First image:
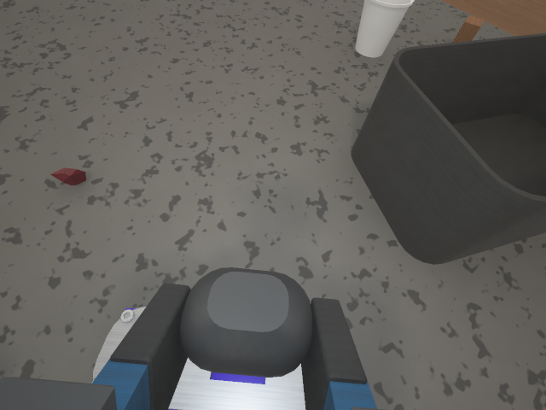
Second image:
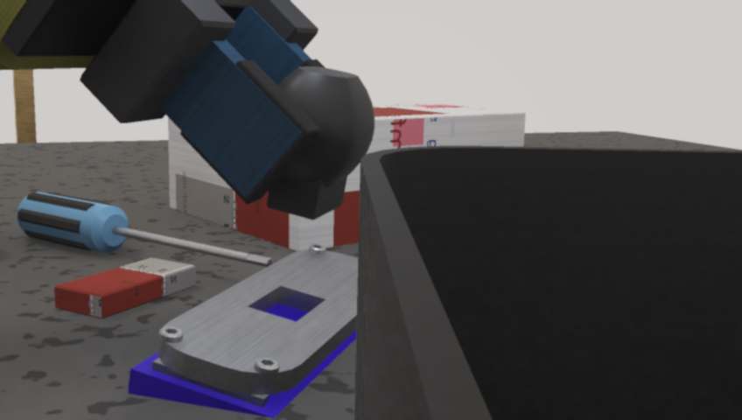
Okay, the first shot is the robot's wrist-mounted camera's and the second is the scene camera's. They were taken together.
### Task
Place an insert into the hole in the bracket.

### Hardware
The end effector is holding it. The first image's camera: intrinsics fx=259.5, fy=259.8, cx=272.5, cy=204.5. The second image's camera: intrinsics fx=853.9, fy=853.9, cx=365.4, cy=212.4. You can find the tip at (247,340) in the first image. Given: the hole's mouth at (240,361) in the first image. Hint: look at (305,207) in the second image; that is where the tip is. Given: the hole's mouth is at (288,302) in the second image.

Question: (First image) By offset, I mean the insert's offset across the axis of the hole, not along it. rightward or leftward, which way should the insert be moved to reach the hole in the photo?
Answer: leftward

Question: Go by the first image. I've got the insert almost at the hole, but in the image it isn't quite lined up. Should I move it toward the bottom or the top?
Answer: bottom

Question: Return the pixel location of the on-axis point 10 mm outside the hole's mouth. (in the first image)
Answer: (239,356)

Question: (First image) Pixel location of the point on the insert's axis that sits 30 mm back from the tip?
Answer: (248,311)

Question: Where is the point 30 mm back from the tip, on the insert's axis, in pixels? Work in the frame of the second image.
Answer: (323,101)

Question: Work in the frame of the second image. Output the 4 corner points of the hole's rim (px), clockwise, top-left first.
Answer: (247,306), (280,285), (326,299), (296,321)

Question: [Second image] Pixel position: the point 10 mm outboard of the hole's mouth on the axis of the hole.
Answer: (293,270)

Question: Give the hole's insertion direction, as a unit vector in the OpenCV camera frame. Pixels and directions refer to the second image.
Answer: [-0.19, 0.95, 0.24]

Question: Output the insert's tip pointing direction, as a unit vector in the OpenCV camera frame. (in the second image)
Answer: [-0.18, 0.95, 0.25]

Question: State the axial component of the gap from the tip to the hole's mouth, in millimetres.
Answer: 30.0 mm

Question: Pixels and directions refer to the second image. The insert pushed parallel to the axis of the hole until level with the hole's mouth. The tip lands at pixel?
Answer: (287,306)

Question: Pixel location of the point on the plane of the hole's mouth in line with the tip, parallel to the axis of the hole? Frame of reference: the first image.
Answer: (247,358)

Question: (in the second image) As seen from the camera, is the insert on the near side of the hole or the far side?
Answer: near
